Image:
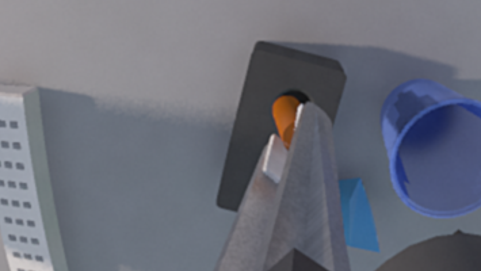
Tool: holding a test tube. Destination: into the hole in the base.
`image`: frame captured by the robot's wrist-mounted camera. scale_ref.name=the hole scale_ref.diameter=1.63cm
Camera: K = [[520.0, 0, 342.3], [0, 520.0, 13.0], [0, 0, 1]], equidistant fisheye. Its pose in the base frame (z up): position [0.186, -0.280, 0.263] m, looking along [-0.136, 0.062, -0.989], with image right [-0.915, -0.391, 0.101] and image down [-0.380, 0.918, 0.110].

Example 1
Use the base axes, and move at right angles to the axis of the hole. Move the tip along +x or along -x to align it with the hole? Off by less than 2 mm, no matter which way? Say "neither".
-x
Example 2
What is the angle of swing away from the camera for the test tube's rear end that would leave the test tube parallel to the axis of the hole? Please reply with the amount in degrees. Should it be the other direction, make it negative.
+6
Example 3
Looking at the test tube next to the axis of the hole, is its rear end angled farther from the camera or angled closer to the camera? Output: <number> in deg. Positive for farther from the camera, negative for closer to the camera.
-6
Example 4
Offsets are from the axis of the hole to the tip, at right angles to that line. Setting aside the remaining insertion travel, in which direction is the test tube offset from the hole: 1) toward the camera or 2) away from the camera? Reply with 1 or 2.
1
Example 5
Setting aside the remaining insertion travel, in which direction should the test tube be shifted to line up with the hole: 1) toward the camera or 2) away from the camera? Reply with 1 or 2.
2
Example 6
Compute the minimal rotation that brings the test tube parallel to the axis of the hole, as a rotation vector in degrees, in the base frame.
[-7, 3, 0]
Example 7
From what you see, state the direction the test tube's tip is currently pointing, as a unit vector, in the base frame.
[0.05, 0.13, -0.99]
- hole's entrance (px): [294, 107]
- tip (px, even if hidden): [286, 109]
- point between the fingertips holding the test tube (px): [298, 130]
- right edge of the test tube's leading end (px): [299, 109]
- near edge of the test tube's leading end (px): [286, 96]
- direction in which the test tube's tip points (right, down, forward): [-0.20, -0.01, 0.98]
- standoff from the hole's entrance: 12.4 mm
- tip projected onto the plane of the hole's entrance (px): [286, 101]
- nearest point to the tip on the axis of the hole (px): [294, 115]
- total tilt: 8°
